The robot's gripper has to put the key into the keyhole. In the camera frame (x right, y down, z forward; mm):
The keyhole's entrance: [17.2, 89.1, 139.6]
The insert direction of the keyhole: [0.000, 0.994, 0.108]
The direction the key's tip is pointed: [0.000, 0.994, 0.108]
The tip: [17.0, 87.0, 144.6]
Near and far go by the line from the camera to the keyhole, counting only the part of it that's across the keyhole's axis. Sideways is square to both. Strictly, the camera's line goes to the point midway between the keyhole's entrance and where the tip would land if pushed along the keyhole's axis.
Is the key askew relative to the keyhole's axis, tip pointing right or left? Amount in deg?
0°
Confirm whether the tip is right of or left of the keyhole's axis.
left
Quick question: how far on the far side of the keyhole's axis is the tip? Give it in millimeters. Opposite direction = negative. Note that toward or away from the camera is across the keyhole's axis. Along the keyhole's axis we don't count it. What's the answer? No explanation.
+5.1
